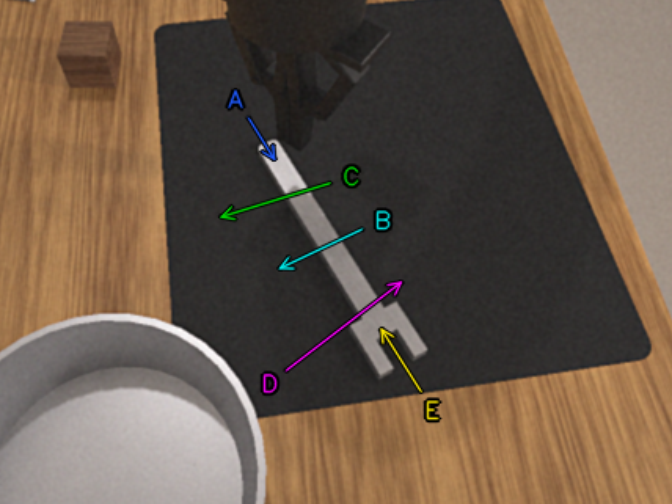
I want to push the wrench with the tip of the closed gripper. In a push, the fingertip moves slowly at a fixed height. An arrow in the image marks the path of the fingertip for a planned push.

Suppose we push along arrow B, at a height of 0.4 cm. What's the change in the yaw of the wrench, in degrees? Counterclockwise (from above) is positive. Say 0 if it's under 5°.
27
